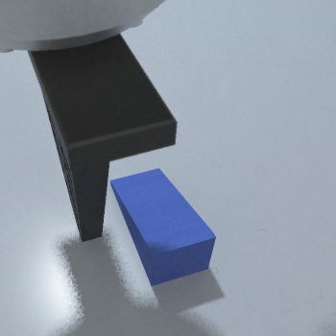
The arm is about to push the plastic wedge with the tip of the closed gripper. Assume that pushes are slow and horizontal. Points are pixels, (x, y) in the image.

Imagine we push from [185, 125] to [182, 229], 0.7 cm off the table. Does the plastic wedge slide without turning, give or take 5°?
Yes.
